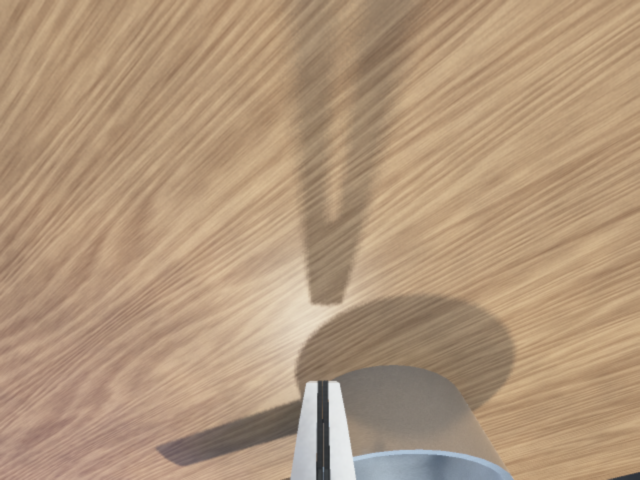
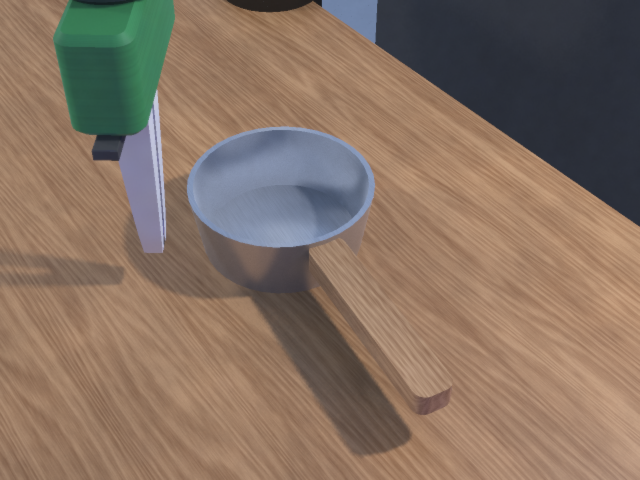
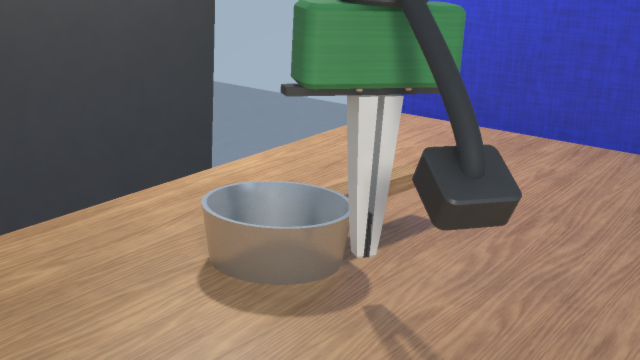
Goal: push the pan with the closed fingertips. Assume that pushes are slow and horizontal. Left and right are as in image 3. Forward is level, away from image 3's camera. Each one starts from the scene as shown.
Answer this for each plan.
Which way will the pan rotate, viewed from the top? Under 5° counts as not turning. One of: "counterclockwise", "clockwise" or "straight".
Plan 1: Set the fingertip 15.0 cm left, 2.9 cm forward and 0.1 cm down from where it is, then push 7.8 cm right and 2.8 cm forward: straight
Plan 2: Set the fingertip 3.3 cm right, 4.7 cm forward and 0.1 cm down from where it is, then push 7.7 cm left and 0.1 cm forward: clockwise
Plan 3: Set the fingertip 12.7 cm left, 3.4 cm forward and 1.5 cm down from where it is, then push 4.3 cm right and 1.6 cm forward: straight
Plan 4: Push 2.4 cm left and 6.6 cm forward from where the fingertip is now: counterclockwise
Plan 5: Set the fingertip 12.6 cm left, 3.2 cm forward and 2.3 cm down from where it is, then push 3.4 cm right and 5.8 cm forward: clockwise
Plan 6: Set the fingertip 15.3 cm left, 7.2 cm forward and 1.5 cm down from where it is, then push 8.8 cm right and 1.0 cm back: straight
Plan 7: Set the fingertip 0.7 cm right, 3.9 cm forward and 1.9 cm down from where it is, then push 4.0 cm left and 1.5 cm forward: straight
